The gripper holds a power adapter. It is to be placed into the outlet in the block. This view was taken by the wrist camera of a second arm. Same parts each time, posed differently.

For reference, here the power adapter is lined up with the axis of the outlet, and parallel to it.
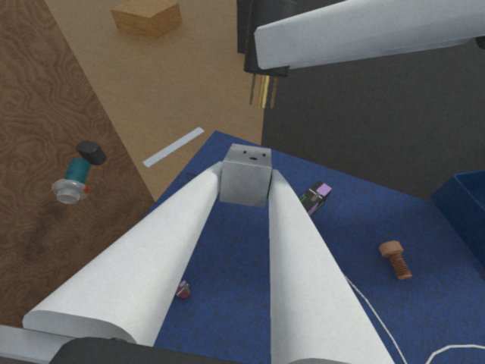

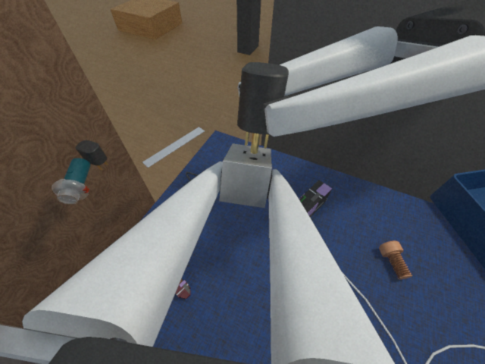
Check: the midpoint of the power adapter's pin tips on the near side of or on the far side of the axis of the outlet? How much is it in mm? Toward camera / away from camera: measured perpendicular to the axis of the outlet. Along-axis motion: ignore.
4.5 mm to the far side

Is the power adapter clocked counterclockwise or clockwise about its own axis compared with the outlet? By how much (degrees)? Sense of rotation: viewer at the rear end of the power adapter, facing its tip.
3 degrees clockwise

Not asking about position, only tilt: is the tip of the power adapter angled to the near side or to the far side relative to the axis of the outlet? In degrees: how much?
11 degrees to the far side

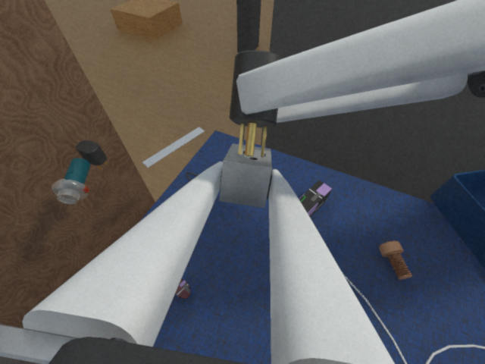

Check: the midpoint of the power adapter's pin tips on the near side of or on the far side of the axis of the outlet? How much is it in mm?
19.8 mm to the near side

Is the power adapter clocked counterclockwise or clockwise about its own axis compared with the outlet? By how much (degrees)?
4 degrees clockwise

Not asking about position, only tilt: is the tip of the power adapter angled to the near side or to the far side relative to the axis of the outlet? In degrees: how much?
16 degrees to the near side

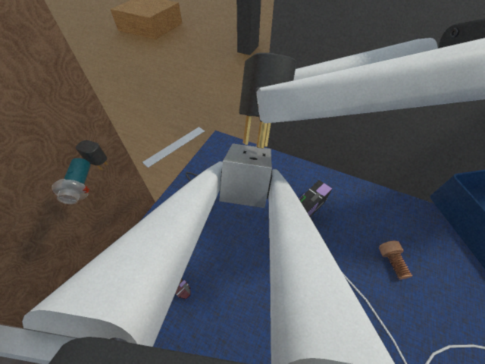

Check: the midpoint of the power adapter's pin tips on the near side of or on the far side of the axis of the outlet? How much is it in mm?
2.8 mm to the near side

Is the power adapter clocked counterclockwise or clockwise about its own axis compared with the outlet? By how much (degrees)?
19 degrees counterclockwise

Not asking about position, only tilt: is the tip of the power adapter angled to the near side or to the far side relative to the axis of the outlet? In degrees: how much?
8 degrees to the near side

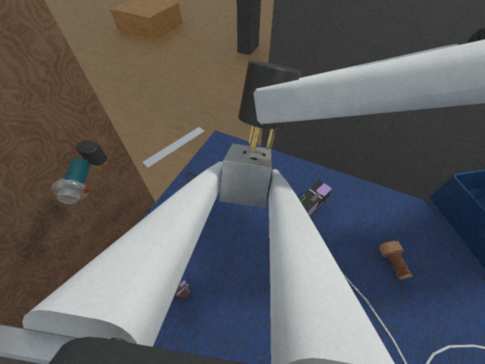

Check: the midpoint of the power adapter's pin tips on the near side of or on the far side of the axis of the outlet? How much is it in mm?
3.4 mm to the far side

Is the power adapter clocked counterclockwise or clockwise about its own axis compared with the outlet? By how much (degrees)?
23 degrees clockwise

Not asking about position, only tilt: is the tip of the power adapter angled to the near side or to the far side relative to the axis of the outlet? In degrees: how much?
5 degrees to the far side

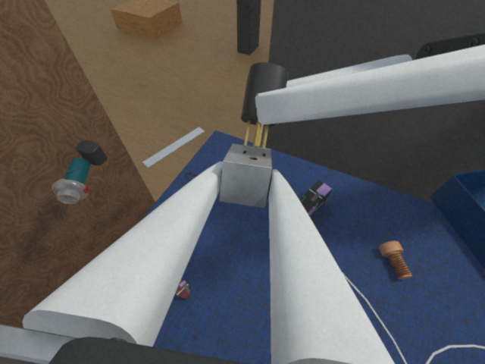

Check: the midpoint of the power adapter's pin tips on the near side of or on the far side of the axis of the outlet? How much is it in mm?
9.0 mm to the far side

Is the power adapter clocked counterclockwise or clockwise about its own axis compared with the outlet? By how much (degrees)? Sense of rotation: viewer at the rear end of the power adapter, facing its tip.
8 degrees counterclockwise

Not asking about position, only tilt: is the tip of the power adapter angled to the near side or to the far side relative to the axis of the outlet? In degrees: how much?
20 degrees to the near side

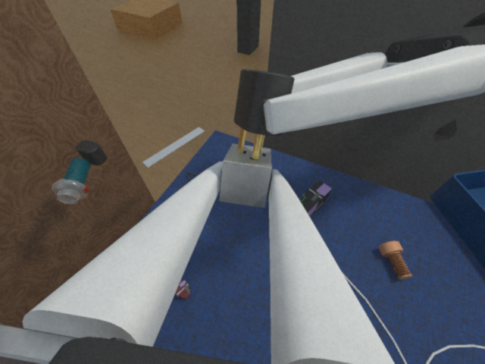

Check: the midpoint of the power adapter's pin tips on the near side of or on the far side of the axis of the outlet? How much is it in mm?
1.2 mm to the near side

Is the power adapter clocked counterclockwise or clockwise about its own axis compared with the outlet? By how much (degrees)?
25 degrees counterclockwise

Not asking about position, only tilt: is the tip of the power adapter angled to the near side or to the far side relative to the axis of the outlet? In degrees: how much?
0 degrees

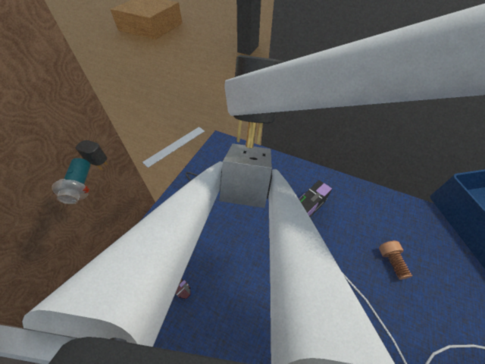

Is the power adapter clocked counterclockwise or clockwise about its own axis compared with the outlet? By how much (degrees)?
10 degrees counterclockwise

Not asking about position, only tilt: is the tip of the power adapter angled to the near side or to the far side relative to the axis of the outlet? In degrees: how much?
3 degrees to the far side
